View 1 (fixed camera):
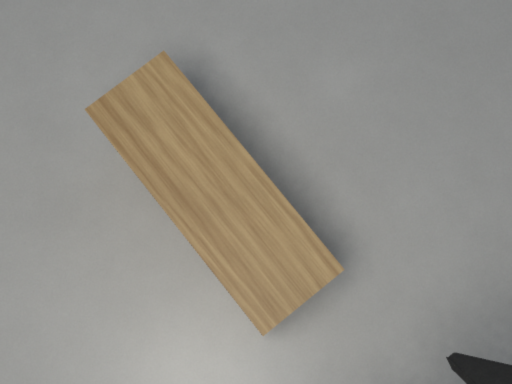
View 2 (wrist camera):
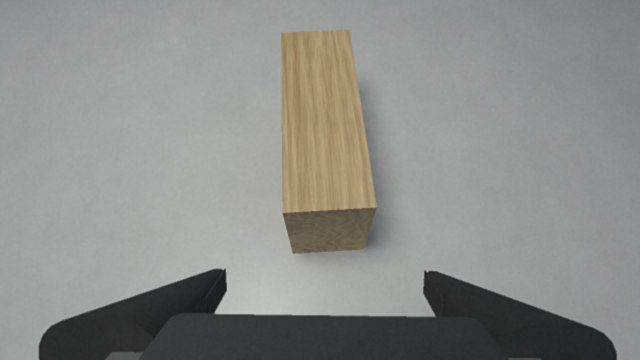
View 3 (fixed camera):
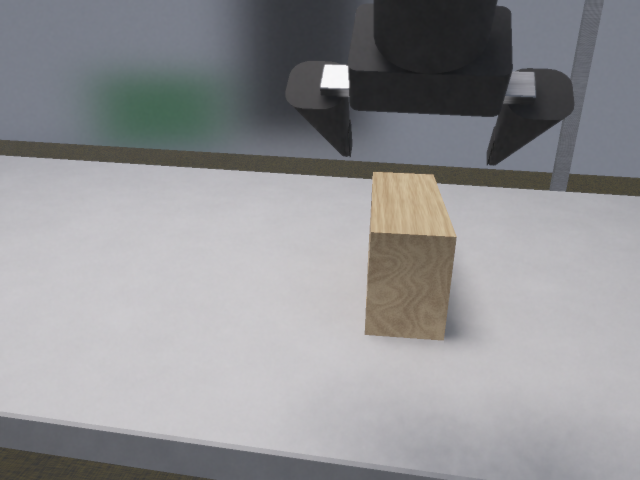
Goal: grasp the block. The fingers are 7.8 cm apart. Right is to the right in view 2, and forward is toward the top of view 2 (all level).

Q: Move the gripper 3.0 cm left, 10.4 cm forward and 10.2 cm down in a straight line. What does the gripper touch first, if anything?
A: The block
